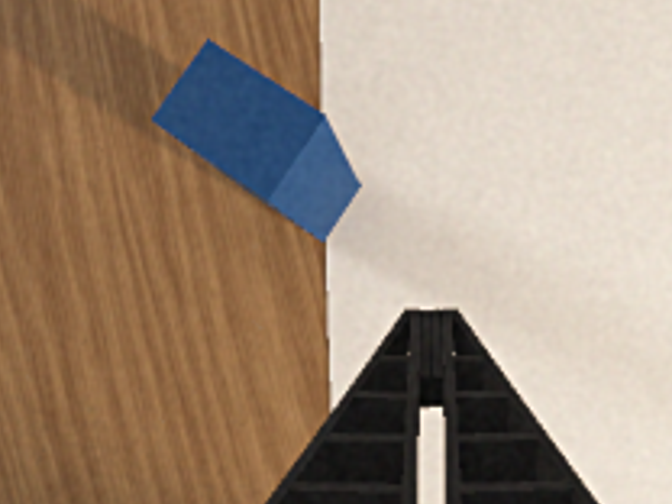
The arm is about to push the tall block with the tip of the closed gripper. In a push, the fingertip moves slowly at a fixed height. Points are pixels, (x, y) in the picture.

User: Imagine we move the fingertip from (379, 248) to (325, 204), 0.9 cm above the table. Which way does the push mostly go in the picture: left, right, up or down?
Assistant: left

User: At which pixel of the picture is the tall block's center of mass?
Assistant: (275, 159)

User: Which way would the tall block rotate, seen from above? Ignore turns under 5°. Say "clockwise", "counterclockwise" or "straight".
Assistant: straight
